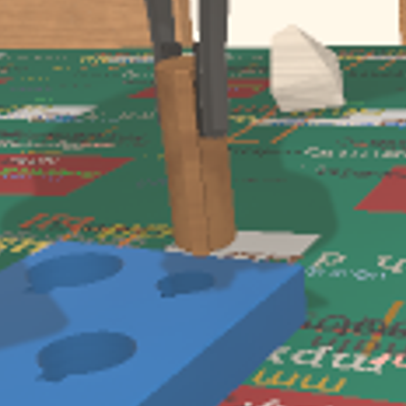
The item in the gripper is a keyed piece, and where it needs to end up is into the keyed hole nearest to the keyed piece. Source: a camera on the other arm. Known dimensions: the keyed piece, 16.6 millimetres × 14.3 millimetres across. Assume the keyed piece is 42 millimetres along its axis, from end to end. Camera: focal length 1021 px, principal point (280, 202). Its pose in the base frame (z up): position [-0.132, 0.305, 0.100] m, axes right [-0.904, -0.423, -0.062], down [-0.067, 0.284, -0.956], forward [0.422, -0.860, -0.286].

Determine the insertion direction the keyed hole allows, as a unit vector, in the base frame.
[0.00, 0.00, -1.00]
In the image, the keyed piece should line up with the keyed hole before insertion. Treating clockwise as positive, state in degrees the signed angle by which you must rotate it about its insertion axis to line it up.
+23.0°
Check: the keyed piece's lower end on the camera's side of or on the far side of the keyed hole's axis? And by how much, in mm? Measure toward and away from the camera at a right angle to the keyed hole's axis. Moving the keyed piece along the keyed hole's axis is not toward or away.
Hard to tell from this view: probably between 9.0 mm to the camera's side and 1.0 mm to the far side. I'd look again from closer, or from another side.
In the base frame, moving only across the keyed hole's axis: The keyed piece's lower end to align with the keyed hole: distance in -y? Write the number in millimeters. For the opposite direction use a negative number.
-1.5
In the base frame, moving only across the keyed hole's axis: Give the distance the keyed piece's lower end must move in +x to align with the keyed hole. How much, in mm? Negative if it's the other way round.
+5.3
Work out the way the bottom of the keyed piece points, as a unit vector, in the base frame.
[0.01, -0.04, -1.00]
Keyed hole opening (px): (186, 282)
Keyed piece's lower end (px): (205, 242)
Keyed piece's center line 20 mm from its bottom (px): (197, 159)
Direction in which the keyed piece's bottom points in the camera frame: [0.07, 0.94, 0.32]
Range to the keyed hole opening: 24.2 cm
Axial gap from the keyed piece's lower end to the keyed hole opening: 10.0 mm
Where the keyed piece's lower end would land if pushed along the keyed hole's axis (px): (209, 282)
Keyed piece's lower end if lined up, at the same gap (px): (182, 242)
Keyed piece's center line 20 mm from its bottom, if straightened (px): (198, 158)
